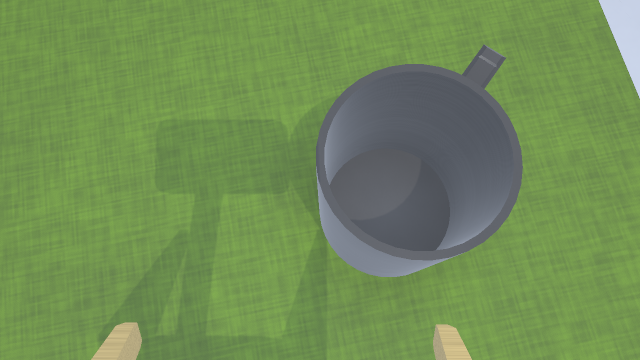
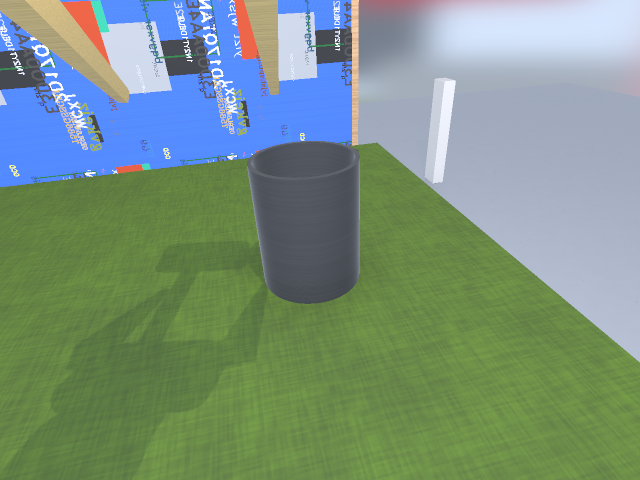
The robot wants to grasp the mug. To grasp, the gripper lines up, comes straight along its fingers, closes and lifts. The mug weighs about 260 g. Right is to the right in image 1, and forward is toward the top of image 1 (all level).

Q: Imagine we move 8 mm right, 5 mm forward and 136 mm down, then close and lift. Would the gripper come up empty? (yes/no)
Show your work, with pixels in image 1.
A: Open fingertips: [254, 307] and [392, 308]
Their height above the table: 29 mm
Way in: clear.
Between the pads: nothing. They close 22 mm short of it.
Answer: yes
